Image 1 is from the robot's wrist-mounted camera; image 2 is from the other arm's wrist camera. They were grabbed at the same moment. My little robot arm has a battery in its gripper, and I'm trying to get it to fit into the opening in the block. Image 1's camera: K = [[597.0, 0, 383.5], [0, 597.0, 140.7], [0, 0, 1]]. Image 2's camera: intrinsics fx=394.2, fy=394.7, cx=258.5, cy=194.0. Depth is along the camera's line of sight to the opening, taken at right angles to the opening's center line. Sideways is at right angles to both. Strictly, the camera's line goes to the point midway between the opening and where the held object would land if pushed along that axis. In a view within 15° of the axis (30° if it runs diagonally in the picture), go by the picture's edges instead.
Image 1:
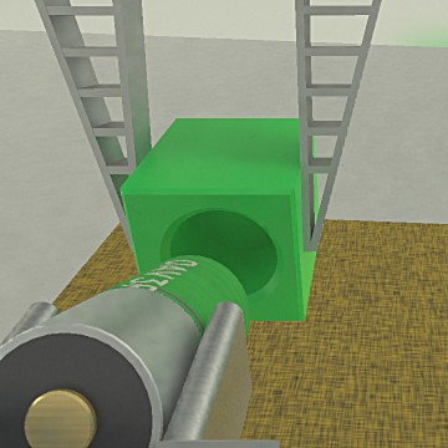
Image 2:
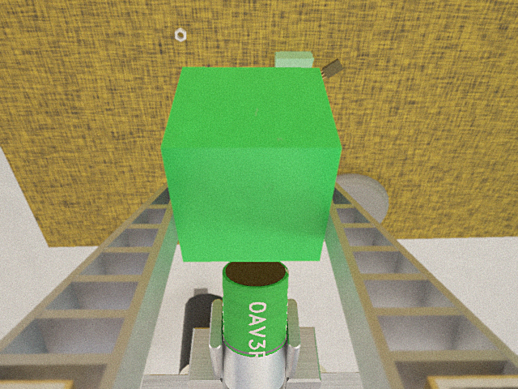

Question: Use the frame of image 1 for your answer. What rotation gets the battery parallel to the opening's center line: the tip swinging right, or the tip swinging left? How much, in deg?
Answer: 11 degrees left

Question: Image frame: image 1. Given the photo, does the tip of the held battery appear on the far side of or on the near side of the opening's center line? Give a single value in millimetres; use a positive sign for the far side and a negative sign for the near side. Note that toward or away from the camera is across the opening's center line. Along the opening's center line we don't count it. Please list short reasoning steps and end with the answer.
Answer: Image 1: tip at (190, 315), opening at (222, 260)
Image 2: tip at (255, 270), opening at (255, 215)
Let g be the gap along the axis, d the offset away from image 1's camera, and s the offset to the right in image 1
s ≈ -1.9 mm
In image 1 it looks 12.9 mm out along the axis: 0.63 g + 0.78 d + 0.01 s = 12.9
In image 2 it looks 21.1 mm out along the axis: 0.69 g - 0.66 d - 0.31 s = 21.1
Solving: g = 25.7 mm, d = -4.2 mm
Final answer: -4.2

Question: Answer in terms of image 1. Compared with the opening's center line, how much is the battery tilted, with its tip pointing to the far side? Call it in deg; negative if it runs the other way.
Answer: 24
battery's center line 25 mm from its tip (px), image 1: (142, 356)
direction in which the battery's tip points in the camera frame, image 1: [0.01, 0.01, 1.00]
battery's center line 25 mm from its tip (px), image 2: (254, 325)
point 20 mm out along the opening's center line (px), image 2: (255, 251)
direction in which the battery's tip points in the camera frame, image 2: [0.01, -0.95, -0.30]
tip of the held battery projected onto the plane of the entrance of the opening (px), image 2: (255, 225)
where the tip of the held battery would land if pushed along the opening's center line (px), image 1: (220, 245)

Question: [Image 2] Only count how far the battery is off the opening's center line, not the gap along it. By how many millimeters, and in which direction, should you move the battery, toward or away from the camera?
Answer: 4.6 mm away from the camera

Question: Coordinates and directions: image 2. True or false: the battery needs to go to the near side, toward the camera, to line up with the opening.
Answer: False

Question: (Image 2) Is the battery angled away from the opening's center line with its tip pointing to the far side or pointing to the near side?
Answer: far side

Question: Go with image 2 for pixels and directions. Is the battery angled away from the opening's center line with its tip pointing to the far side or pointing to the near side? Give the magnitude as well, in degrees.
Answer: 26 degrees to the far side
